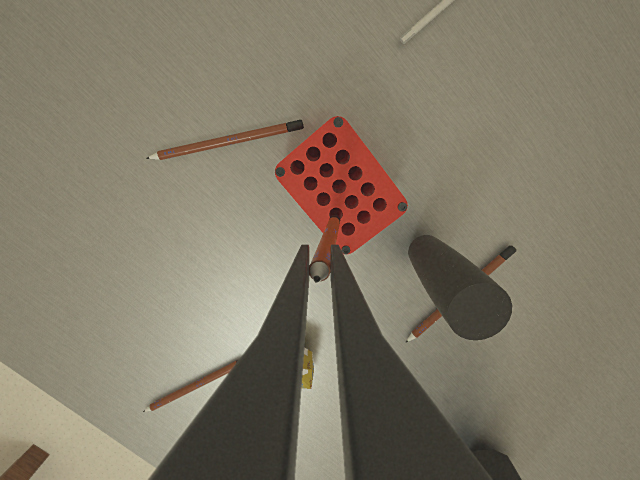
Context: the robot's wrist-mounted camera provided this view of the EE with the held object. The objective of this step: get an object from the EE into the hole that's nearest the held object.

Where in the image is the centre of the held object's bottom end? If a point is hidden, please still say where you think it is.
(334, 220)
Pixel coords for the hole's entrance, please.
(336, 214)
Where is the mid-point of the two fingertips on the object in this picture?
(320, 260)
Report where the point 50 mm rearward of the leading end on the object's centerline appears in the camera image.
(331, 232)
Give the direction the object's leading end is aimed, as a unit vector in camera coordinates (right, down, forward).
[0.09, -0.20, 0.98]
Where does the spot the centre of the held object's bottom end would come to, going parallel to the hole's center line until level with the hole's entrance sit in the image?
(334, 217)
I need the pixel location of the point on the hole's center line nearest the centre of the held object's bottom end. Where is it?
(336, 216)
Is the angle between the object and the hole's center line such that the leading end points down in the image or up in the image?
Down
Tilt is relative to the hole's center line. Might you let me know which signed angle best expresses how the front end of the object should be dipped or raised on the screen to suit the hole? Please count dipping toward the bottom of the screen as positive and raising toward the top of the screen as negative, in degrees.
-5.7°
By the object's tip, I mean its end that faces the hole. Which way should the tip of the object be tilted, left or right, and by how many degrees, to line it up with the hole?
Left, 4.9 degrees
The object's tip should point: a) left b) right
a
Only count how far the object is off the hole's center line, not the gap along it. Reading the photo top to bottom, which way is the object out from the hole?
Toward the bottom
